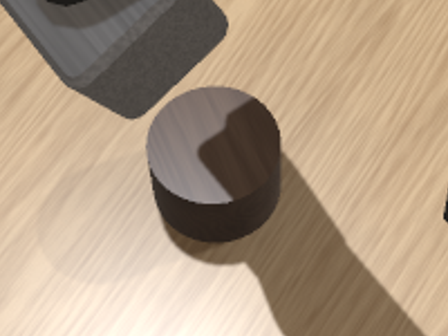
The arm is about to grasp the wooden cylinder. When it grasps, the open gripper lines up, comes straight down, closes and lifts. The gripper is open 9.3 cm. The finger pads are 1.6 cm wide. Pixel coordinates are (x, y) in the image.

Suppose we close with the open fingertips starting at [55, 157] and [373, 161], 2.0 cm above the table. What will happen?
It's held firmly, and lifts cleanly.
